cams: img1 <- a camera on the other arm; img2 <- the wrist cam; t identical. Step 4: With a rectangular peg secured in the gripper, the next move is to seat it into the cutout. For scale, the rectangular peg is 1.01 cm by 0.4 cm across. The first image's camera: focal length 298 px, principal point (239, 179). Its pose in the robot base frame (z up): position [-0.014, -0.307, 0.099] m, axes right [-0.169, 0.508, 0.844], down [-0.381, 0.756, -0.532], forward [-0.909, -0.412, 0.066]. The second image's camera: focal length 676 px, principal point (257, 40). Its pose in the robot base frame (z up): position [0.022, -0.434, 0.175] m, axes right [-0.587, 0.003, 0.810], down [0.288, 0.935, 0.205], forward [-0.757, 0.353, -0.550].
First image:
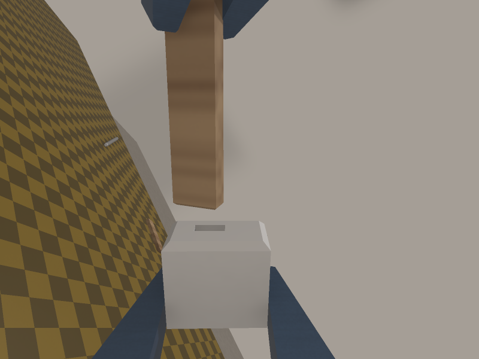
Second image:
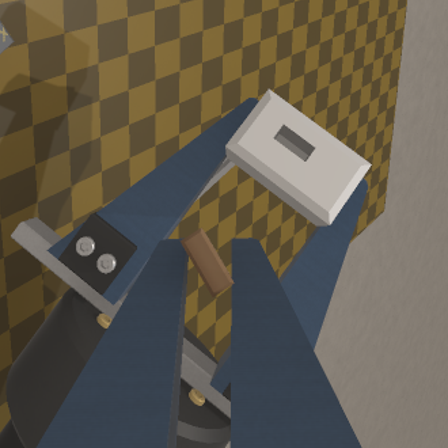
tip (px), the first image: (198, 205)
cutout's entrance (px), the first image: (209, 227)
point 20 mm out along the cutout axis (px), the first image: (208, 174)
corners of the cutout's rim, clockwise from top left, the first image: (195, 224), (225, 224), (224, 231), (193, 231)
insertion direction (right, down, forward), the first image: [-0.01, 0.95, 0.30]
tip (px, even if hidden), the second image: (210, 259)
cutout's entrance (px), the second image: (294, 143)
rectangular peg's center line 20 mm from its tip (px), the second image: (209, 260)
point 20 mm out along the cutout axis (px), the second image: (301, 132)
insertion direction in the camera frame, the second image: [-0.03, 0.27, 0.96]
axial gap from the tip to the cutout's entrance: 24 mm
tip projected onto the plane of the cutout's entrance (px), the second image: (214, 255)
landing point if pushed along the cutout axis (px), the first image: (201, 296)

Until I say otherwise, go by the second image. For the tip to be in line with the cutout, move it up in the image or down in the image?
up

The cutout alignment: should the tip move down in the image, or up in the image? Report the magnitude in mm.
29 mm up

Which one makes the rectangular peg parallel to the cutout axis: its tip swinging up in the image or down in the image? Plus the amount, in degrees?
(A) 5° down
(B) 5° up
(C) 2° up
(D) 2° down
C

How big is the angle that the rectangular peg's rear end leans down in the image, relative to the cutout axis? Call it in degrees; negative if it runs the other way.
-2

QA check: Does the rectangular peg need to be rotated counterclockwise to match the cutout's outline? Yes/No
Yes

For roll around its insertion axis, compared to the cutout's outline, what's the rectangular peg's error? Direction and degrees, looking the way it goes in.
Clockwise 21°

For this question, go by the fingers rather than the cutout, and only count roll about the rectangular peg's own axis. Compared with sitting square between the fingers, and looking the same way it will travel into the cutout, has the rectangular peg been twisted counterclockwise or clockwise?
counterclockwise
